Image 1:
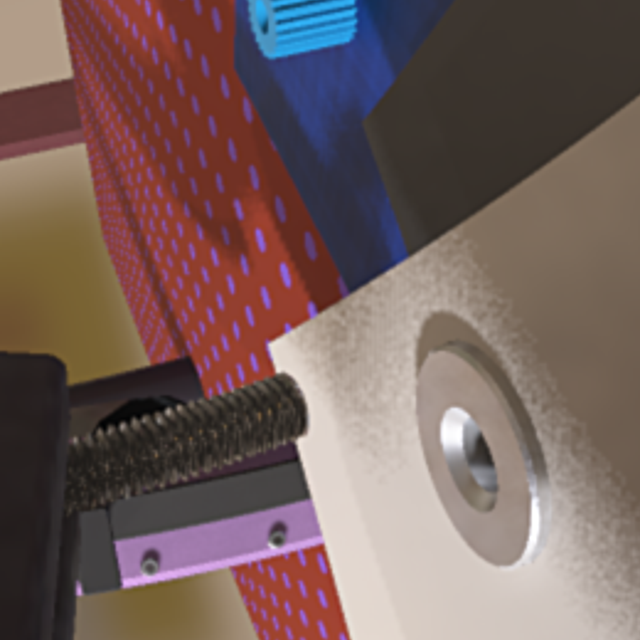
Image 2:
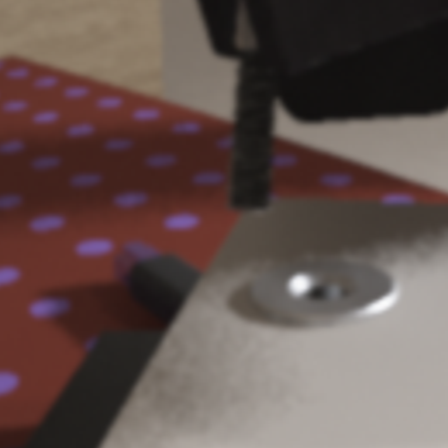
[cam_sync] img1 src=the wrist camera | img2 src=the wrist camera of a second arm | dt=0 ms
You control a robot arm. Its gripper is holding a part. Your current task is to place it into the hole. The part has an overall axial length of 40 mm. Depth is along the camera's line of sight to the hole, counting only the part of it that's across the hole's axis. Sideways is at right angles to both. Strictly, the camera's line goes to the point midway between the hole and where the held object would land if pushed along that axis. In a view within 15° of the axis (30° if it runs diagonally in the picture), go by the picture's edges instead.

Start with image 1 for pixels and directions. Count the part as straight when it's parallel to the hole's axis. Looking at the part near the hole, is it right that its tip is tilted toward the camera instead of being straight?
No
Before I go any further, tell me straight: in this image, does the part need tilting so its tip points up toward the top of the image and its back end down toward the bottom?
No
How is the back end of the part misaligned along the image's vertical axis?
Tilted down
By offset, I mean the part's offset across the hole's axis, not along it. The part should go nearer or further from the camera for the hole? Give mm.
Nearer, 2.6 mm.
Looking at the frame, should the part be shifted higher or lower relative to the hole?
Lower
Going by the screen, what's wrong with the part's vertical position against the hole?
It's high
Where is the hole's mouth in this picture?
(468, 460)
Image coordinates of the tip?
(294, 404)
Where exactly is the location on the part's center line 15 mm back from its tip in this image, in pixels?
(121, 461)
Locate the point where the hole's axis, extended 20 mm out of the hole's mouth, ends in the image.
(234, 542)
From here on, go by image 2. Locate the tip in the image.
(248, 208)
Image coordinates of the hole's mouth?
(323, 285)
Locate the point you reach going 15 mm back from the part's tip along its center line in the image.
(256, 92)
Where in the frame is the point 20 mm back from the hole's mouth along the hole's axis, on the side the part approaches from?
(323, 141)
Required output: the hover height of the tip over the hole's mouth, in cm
1.19 cm
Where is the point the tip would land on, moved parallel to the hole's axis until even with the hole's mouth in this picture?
(251, 293)
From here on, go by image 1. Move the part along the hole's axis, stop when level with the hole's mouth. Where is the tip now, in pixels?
(422, 361)
